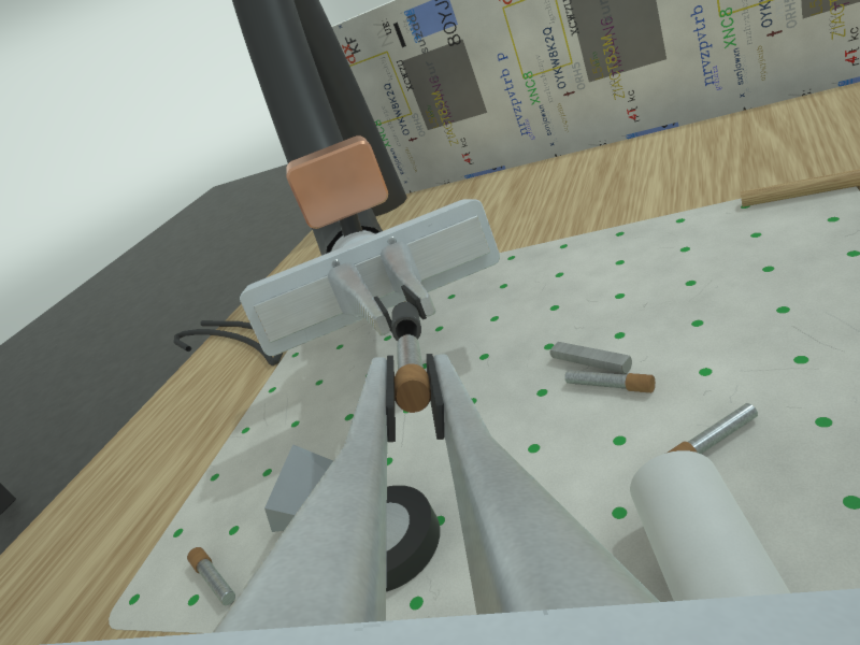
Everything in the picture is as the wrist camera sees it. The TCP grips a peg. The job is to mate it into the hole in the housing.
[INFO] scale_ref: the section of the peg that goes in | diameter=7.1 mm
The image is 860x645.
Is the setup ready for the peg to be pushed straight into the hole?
Yes. It's lined up and straight, so push it straight in.
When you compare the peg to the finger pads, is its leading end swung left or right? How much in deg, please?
0°
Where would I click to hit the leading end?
[408, 345]
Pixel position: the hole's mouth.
[406, 330]
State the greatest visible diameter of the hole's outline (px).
22 px
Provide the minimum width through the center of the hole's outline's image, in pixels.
21 px
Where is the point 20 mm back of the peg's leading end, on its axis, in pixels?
[409, 364]
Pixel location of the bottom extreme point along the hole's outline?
[406, 340]
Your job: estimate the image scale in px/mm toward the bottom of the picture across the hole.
2.8
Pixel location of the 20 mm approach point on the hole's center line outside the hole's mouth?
[408, 345]
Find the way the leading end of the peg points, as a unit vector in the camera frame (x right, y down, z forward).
[-0.06, -0.23, 0.97]
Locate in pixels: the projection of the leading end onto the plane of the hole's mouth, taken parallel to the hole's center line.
[406, 330]
